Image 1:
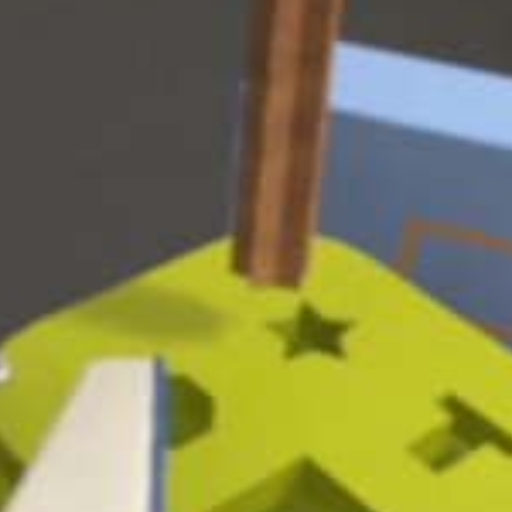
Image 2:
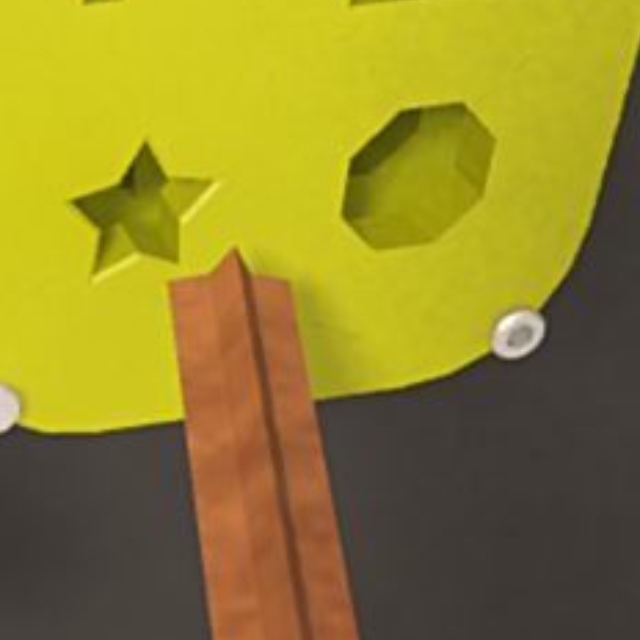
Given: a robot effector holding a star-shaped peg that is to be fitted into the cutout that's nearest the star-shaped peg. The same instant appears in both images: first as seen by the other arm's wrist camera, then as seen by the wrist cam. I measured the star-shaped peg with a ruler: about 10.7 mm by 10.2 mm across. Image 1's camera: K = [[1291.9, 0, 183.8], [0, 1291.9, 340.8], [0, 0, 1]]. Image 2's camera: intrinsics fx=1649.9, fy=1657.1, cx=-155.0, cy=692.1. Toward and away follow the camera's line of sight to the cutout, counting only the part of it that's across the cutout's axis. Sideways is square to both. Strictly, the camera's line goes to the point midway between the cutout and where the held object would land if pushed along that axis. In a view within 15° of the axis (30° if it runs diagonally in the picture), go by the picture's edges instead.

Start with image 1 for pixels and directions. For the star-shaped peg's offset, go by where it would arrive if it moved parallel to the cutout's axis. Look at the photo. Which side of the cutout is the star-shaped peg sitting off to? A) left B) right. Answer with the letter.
A
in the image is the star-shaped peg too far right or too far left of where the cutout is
too far left
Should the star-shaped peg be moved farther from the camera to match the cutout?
Yes
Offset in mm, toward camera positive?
1.5 mm
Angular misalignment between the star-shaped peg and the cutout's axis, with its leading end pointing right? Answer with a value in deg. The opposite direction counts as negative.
1
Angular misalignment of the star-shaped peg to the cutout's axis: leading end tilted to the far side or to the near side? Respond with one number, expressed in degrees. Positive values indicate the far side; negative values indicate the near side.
-16
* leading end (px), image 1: (270, 279)
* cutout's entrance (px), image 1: (309, 330)
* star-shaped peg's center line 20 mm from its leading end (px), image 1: (285, 129)
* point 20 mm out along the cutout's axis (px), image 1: (327, 207)
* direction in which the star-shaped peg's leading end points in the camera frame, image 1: [-0.07, 0.92, 0.40]
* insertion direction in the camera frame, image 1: [-0.05, 0.77, 0.64]
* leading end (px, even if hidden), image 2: (224, 291)
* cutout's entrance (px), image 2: (142, 216)
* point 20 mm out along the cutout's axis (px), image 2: (213, 331)
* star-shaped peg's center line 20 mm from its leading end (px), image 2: (251, 461)
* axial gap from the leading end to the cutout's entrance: 8.8 mm
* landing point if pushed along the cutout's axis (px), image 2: (192, 243)
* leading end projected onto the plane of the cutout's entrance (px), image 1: (264, 331)
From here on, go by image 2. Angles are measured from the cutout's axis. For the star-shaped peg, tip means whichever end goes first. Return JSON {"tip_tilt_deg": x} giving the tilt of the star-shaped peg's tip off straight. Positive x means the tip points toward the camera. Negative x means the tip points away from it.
{"tip_tilt_deg": 4}
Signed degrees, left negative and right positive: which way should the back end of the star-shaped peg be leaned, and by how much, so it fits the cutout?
+16°
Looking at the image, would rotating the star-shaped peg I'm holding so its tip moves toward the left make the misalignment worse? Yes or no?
No
